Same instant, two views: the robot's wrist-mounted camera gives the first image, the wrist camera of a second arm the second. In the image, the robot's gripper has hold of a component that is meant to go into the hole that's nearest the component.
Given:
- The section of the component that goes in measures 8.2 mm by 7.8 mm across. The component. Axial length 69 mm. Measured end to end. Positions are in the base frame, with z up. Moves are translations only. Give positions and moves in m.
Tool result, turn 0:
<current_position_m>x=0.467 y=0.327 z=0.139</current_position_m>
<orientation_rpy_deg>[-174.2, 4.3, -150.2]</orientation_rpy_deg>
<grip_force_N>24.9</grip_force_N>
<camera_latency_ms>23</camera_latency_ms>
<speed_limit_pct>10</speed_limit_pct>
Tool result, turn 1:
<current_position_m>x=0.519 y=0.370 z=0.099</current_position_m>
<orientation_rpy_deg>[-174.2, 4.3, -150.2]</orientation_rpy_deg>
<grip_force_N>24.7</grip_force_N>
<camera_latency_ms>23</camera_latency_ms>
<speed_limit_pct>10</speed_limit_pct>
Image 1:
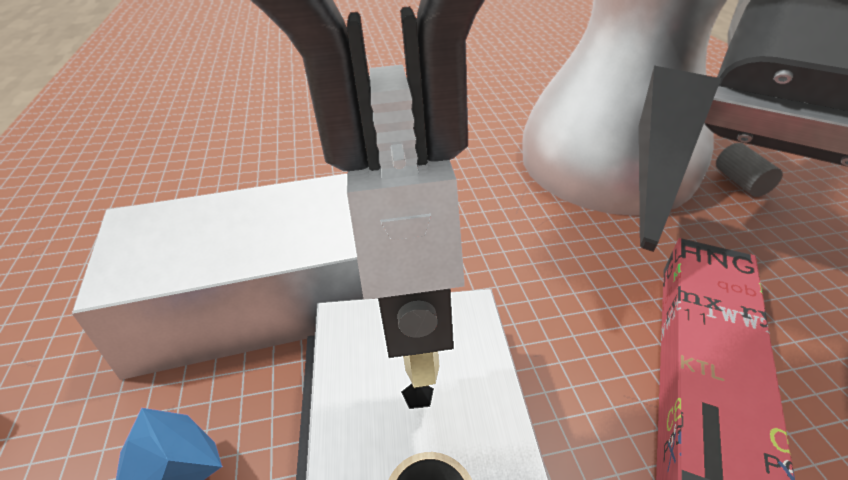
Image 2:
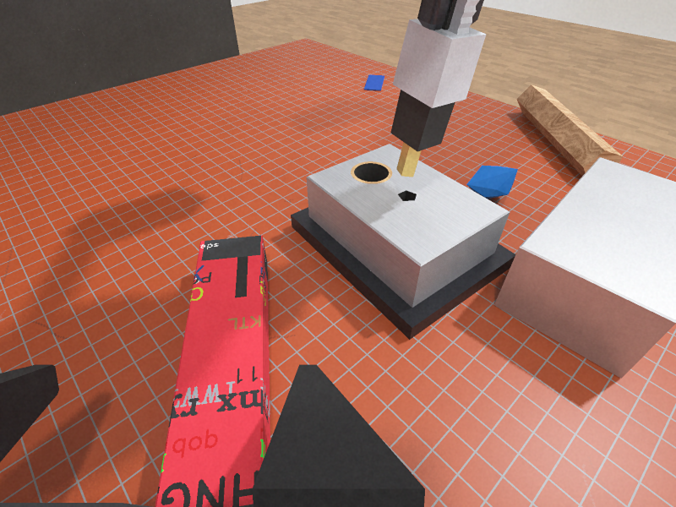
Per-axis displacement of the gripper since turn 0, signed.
x=0.052 y=0.043 z=-0.040
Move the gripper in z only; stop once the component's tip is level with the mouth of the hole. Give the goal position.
x=0.519 y=0.370 z=0.087
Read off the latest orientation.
[-174.2, 4.3, -150.2]
